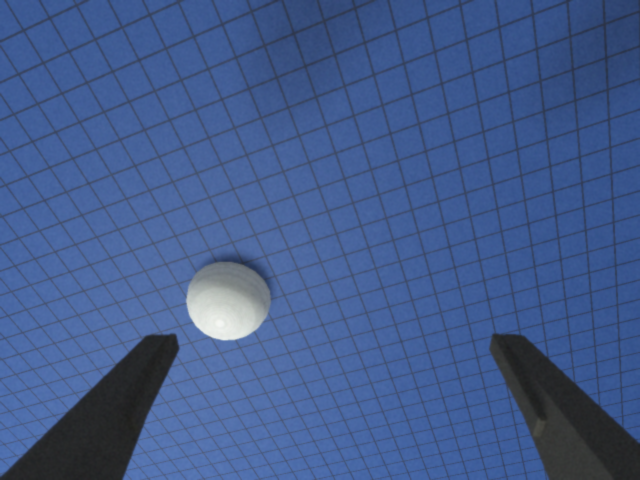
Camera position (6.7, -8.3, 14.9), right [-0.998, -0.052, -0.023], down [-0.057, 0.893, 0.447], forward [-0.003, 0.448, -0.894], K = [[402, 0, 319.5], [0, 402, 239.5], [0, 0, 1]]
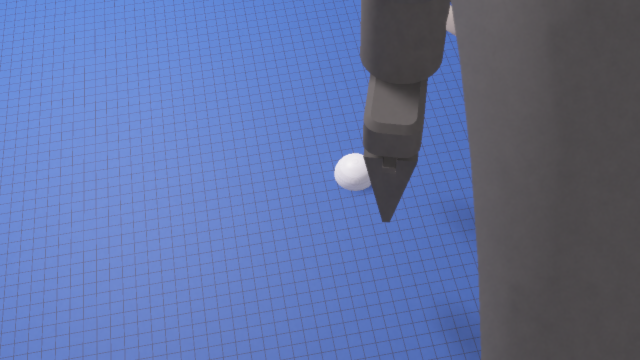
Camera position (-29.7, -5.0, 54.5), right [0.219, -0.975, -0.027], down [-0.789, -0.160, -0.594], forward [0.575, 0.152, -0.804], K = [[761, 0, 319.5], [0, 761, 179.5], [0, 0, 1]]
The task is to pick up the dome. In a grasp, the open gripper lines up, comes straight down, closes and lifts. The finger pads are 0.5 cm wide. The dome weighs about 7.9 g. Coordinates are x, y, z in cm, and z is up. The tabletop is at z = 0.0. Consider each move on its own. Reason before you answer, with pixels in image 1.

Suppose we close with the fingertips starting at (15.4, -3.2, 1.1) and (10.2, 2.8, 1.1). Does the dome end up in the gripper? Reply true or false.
Open fingertips: (81, 180) and (232, 322)
Their height above the table: 1.1 cm
Way in: a finger hits the dome at (229, 332).
Answer: false

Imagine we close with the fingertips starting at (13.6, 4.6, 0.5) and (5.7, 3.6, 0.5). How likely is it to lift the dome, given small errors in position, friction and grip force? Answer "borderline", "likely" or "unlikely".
Open fingertips: (162, 340) and (334, 333)
Their height above the table: 0.5 cm
Way in: clear.
The fingers overlap it by 0.4 cm from their tips.
They only catch its edge, so the first finger pushes it aside.
Answer: unlikely
